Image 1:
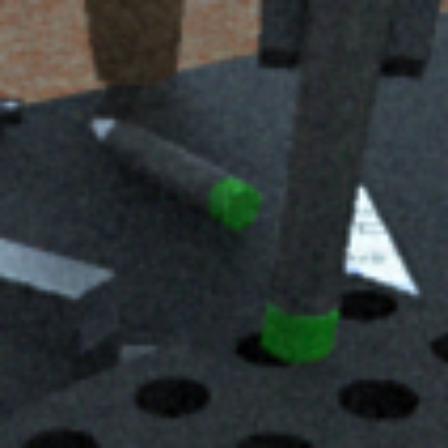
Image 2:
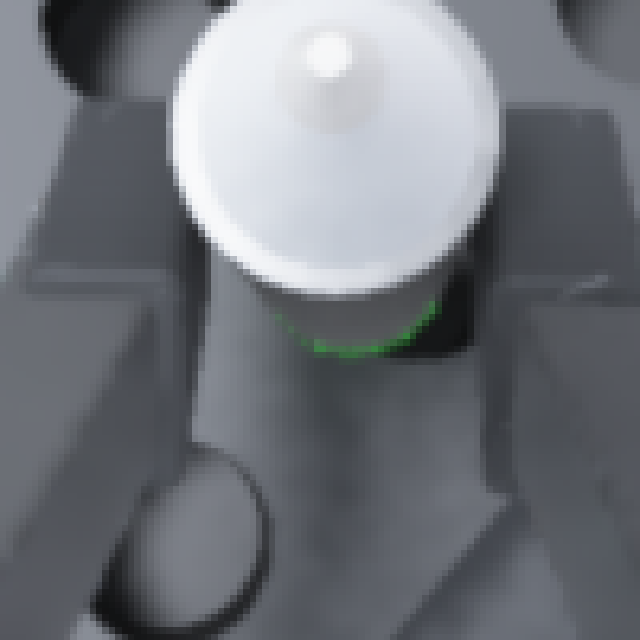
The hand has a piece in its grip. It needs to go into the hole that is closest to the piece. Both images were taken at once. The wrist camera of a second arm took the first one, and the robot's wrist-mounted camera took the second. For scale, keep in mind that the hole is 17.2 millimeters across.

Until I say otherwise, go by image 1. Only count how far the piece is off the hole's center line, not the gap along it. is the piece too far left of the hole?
no
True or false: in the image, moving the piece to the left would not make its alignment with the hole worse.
True
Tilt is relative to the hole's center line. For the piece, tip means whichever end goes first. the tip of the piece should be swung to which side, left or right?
right
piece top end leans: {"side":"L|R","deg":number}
{"side":"R","deg":5}
